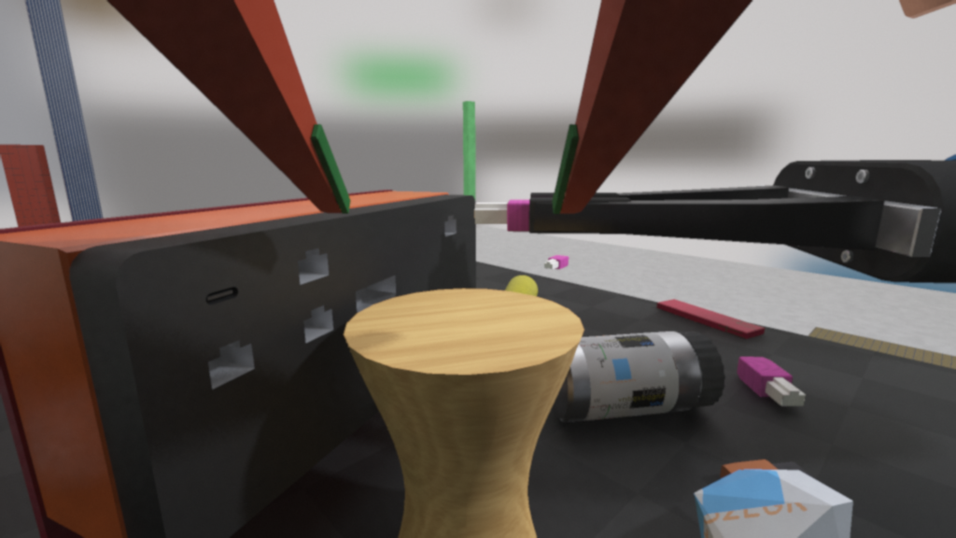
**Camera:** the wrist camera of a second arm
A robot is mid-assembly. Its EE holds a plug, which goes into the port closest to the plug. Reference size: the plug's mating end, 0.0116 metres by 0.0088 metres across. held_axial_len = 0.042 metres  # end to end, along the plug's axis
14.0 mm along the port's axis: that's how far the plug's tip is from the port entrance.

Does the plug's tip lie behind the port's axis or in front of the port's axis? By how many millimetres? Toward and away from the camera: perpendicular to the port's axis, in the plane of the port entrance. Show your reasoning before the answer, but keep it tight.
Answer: Tip at (476, 215), port at (450, 227)
Gap along the axis ≈ 14.0 mm
Pushed straight in, it lands at (449, 213)
Its miss has a component of 2.1 px toward the viewer
Scale that way ≈ 0.93 px/mm
Offset = 2.1 / 0.93 = 2.3 mm
Final answer: in front, 2.3 mm
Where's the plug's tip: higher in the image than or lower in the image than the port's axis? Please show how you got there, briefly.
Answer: Tip at (476, 215), port at (450, 227)
Gap along the axis ≈ 14.0 mm
Pushed straight in, it lands at (449, 213)
Its miss has a component of 13.7 px toward the top of the picture
Scale that way ≈ 2.08 px/mm
Offset = 13.7 / 2.08 = 6.6 mm
Final answer: higher
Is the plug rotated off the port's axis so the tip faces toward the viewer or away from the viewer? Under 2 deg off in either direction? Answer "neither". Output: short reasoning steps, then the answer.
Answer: If it were straight, the plug would be seen about 67° from end-on
It's seen about 82° from end-on
Its tail end leans 82 - 67 = 15° away from the viewer, so its tip points toward the viewer
Final answer: toward
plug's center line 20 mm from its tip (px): (518, 215)
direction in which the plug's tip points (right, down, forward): [-0.99, -0.02, 0.13]
